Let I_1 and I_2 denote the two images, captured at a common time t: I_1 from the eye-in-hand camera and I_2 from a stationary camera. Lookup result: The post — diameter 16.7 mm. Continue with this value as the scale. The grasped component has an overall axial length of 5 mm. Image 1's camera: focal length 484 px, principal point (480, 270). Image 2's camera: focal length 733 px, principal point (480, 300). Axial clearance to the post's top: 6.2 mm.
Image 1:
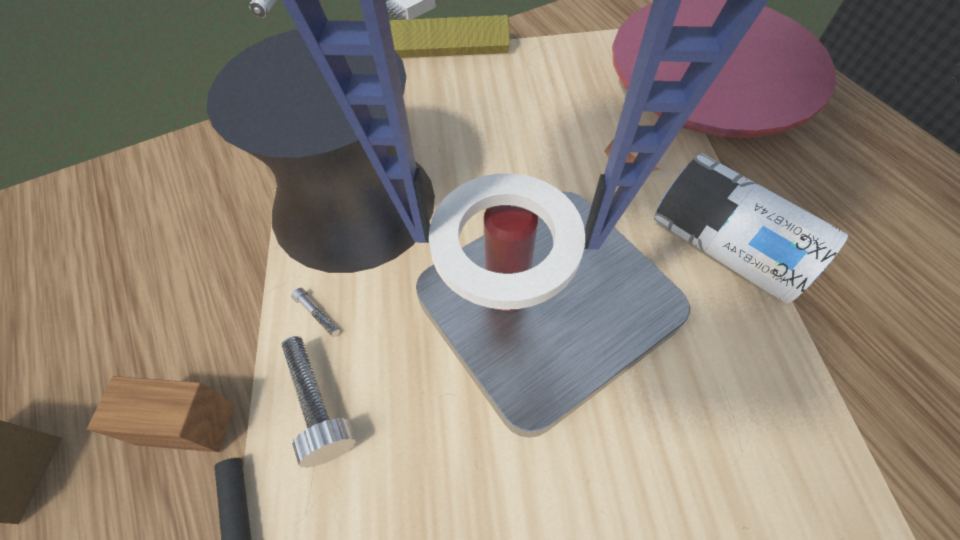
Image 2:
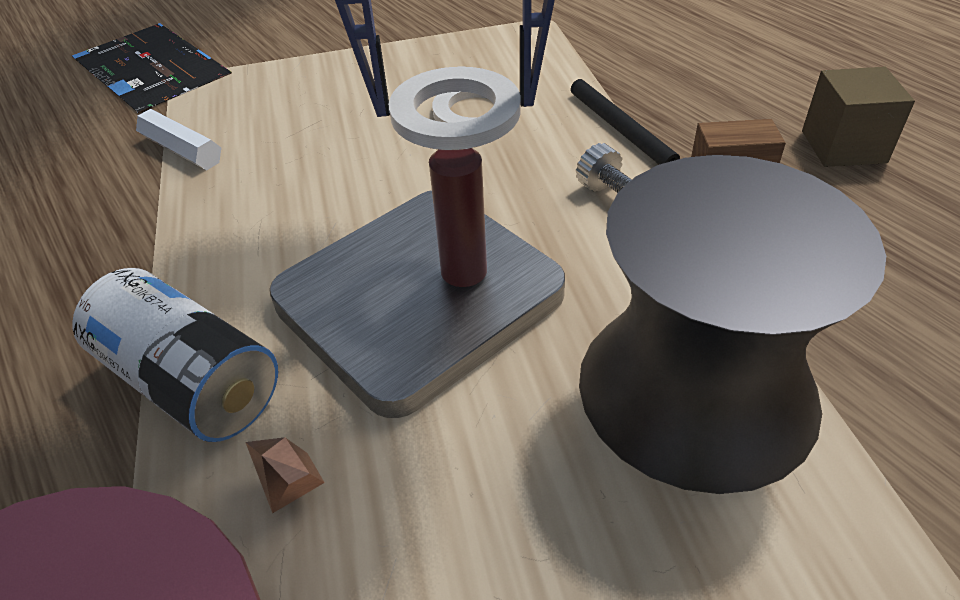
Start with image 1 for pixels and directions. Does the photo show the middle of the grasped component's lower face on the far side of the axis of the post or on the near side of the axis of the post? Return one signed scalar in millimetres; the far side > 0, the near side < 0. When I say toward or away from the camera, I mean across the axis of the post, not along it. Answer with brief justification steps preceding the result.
Image 1: lower end at (506, 242), post at (510, 214)
Image 2: lower end at (455, 113), post at (454, 155)
Let g be the gap along the axis, d the offset away from image 1's camera, and s the offset to the right in image 1
s ≈ -1.0 mm
In image 1 it looks -7.6 mm out along the axis: 0.61 g + 0.79 d = -7.6
In image 2 it looks 13.3 mm out along the axis: 0.82 g - 0.57 d + 0.01 s = 13.3
Solving: g = 6.2 mm, d = -14.4 mm
Answer: -14.4
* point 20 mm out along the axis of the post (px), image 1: (513, 168)
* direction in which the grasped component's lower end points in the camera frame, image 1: [0.02, 0.51, 0.86]
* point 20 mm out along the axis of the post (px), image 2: (450, 98)
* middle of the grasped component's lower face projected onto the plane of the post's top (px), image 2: (456, 129)
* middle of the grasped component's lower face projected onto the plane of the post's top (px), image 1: (505, 254)

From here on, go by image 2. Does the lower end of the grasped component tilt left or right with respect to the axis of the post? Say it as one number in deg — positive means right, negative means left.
0

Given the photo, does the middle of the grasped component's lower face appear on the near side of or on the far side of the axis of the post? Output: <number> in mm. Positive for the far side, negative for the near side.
14.3

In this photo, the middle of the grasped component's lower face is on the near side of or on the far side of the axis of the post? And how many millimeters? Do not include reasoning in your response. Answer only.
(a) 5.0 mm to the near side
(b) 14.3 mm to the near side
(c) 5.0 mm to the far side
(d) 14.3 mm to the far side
d
